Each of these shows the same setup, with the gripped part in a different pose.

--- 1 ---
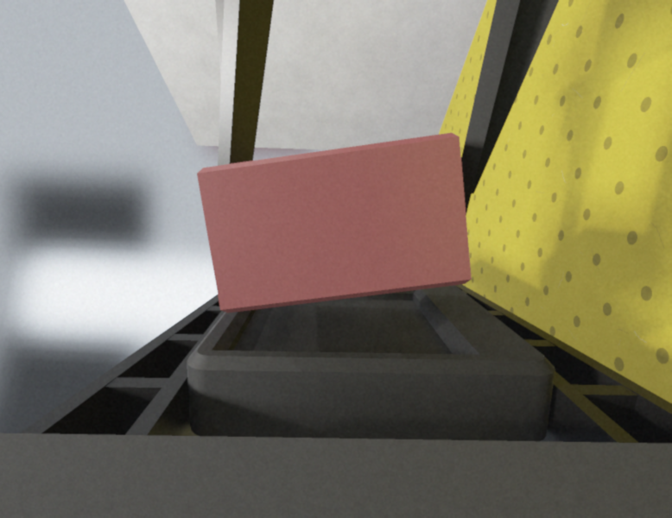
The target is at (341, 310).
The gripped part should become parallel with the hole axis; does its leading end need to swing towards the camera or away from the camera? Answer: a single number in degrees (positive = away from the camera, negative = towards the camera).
3
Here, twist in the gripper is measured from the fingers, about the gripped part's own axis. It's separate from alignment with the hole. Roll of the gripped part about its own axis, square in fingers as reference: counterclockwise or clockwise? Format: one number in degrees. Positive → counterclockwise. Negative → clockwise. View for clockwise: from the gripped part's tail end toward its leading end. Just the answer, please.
18
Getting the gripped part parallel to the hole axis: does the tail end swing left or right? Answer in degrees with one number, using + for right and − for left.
9
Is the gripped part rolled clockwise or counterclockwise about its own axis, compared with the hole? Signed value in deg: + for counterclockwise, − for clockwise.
-2

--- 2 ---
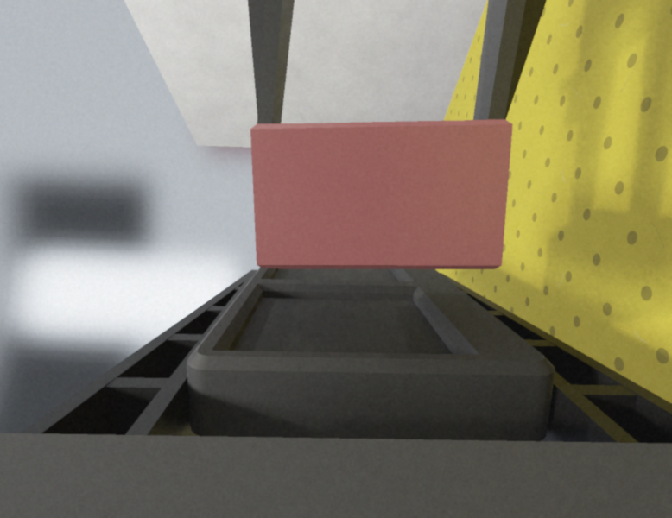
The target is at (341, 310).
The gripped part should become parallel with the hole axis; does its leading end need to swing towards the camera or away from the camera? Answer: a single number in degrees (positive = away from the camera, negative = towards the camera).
0
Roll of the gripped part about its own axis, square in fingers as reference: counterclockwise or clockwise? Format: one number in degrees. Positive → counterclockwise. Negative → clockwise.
0
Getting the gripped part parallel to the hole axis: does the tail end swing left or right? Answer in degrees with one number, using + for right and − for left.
2
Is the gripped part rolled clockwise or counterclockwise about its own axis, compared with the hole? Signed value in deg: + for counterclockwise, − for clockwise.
-3

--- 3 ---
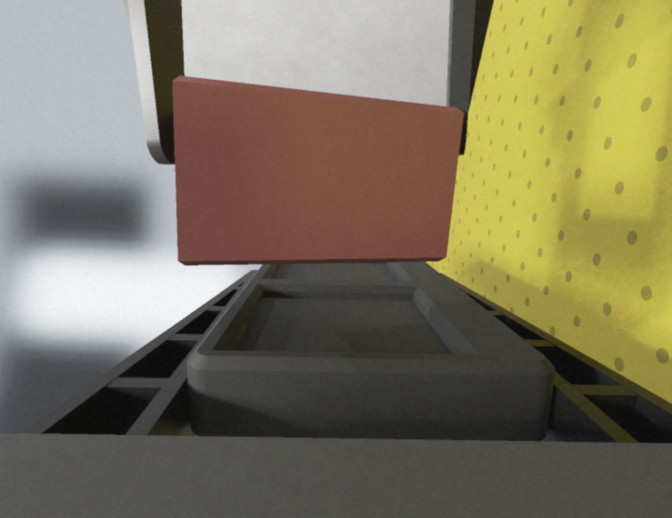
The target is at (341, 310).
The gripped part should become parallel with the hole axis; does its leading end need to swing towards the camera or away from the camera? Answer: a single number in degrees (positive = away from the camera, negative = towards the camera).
-1
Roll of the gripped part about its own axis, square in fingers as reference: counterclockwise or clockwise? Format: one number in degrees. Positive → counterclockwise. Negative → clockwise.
31
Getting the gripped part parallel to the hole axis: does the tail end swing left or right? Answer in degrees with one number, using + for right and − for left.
-2
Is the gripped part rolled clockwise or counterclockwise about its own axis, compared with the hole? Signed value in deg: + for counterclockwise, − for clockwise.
17

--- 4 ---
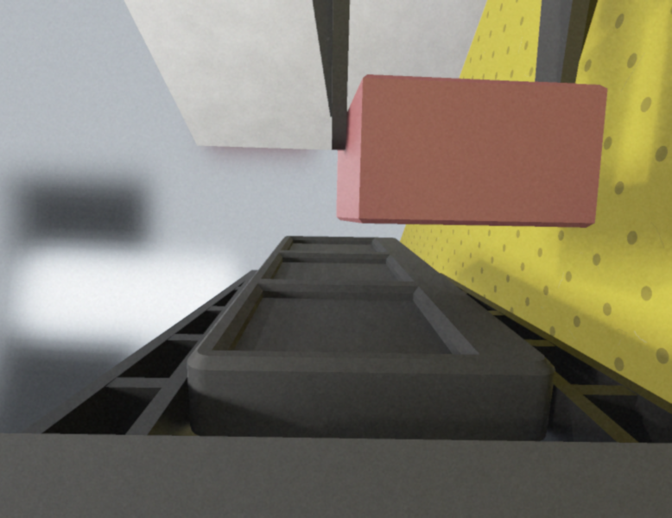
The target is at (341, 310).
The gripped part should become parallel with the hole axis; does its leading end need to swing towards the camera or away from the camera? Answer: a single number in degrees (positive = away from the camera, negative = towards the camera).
4
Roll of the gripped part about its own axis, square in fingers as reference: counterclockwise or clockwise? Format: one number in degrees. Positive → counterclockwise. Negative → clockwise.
4
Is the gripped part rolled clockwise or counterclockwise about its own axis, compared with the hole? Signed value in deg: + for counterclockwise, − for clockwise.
4

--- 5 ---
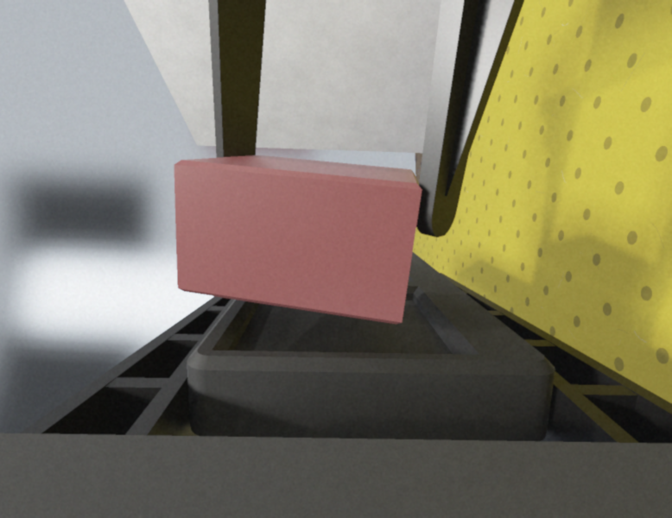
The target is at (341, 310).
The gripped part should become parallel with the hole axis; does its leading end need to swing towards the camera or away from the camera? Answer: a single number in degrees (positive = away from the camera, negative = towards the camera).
-6
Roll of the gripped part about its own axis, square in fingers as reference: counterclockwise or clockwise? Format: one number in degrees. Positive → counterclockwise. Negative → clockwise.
31
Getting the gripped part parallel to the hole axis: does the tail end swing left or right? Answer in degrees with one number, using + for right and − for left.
-4
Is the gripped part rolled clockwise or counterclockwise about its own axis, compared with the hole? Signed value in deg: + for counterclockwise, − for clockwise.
-10

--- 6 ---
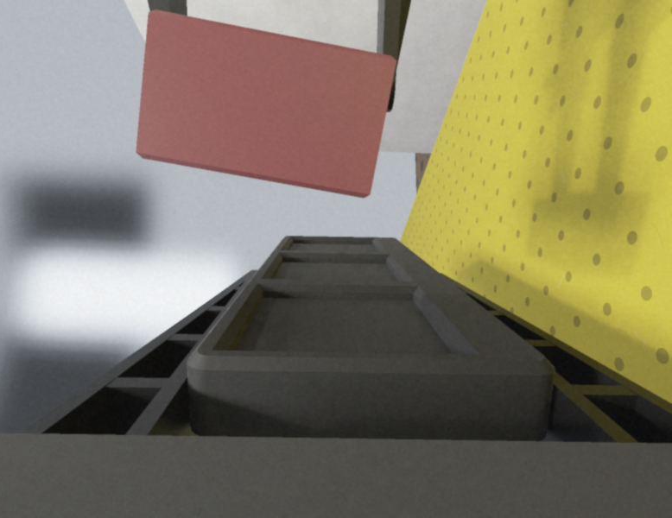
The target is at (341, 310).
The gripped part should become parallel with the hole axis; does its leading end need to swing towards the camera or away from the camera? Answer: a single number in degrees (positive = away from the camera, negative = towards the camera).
0
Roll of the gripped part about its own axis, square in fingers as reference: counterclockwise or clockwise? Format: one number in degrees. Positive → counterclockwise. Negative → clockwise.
0
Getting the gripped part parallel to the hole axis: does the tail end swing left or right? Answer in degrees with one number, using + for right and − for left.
-9
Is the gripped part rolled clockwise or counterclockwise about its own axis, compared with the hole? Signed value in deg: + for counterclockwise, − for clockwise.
1

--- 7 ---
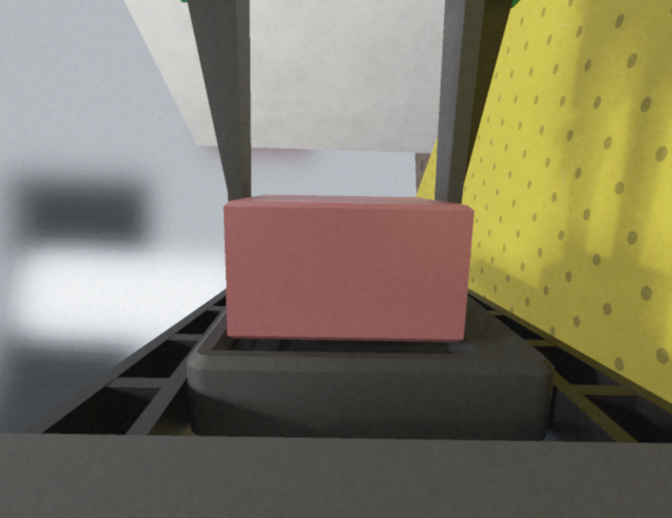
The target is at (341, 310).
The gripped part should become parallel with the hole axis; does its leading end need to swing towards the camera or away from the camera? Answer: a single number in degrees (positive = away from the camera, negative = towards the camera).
0
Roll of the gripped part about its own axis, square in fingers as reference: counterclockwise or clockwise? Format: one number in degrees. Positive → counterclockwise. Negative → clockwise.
0
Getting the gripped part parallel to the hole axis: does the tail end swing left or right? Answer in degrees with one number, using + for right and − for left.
0
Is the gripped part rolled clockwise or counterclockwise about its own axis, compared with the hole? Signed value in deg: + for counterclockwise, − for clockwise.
0

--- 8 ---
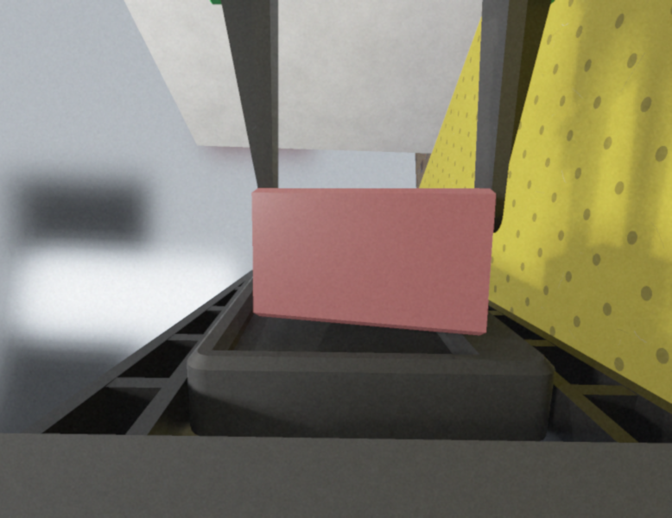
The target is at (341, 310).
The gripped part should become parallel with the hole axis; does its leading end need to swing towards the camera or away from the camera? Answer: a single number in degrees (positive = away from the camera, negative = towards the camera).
2
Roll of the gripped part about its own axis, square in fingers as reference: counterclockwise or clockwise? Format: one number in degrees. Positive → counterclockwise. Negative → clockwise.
-15
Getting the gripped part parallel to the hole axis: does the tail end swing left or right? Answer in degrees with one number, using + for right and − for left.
1
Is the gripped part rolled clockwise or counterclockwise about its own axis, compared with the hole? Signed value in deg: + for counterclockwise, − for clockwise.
-15
